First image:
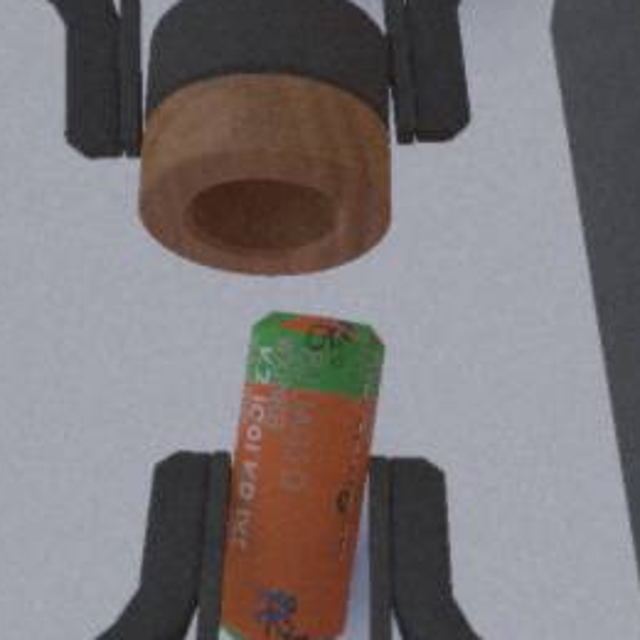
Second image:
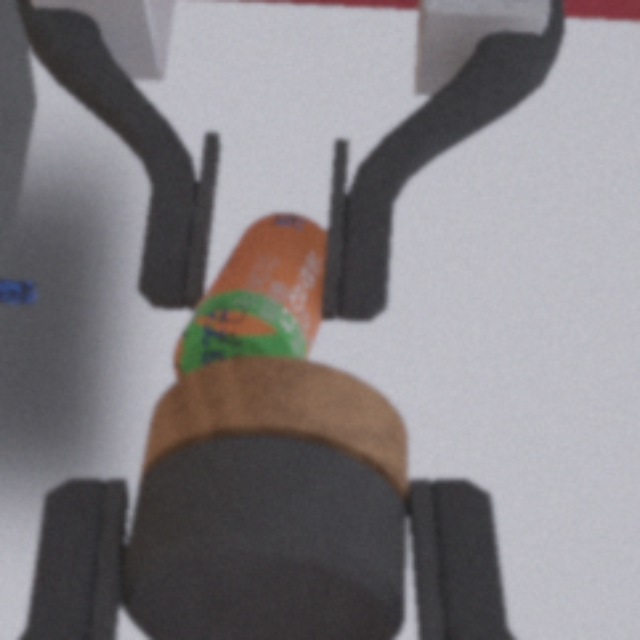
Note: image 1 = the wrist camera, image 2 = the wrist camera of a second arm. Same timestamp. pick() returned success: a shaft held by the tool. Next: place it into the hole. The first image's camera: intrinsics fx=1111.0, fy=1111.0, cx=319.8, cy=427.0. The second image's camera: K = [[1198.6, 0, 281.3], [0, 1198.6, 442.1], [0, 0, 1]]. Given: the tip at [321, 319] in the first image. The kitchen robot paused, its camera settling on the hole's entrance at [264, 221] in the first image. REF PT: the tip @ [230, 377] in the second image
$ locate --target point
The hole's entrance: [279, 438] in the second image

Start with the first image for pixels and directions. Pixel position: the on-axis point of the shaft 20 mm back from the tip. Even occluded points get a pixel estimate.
[297, 485]
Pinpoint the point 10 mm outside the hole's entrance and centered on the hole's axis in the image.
[262, 298]
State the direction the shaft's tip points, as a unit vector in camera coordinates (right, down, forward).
[0.14, -0.99, -0.05]
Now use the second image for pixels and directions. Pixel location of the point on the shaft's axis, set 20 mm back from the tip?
[264, 309]
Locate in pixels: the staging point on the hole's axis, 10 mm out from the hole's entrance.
[286, 373]
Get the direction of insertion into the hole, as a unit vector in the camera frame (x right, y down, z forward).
[-0.08, 0.80, -0.60]
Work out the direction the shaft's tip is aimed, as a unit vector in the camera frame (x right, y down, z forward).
[-0.20, 0.51, -0.84]
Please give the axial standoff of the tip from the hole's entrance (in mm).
11.2
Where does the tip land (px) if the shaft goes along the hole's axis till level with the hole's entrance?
[220, 449]
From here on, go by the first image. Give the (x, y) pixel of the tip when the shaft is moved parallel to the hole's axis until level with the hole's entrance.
[322, 234]
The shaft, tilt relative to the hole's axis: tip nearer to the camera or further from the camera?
nearer
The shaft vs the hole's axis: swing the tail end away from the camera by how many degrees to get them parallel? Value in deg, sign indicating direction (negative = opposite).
-21
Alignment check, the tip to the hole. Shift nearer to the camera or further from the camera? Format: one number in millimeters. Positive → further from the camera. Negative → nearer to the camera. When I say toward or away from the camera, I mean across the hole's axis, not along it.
-2.7
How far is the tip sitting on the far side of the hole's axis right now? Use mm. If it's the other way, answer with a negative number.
2.7
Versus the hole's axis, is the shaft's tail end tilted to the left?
yes
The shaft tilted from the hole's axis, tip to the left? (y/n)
no
